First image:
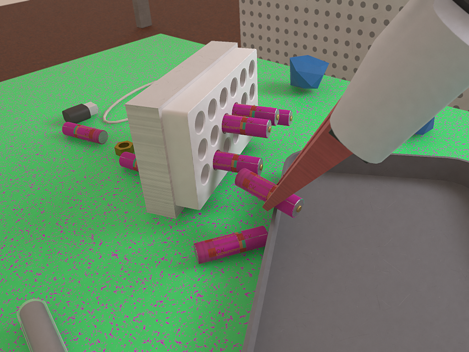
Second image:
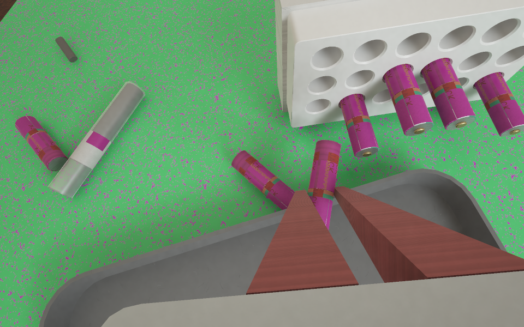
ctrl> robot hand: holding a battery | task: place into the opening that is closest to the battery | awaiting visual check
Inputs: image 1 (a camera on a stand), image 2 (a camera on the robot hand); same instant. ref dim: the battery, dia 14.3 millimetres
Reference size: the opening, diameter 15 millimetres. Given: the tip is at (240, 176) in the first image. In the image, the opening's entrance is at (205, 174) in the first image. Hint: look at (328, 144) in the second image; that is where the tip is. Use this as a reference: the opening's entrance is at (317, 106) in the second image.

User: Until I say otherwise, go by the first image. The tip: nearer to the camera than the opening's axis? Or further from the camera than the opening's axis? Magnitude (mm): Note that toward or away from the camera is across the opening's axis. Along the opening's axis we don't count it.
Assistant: Nearer, 1.8 mm
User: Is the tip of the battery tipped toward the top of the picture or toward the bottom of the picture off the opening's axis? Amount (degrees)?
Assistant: Up, 16°
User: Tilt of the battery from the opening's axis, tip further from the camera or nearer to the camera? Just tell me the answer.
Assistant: Further
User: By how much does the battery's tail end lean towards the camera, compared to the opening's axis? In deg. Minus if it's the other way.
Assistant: 13
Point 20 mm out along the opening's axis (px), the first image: (230, 178)
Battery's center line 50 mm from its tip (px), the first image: (298, 208)
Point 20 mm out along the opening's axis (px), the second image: (324, 134)
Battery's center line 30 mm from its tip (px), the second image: (320, 193)
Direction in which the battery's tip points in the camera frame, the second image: [0.20, -0.94, 0.26]
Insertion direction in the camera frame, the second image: [-0.13, -0.91, 0.38]
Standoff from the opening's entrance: 28.2 mm
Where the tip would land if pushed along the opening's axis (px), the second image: (318, 103)
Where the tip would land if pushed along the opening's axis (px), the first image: (205, 170)
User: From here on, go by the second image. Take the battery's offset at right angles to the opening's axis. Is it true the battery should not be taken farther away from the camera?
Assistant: No
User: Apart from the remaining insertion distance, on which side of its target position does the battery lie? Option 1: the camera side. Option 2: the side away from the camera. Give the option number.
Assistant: 1
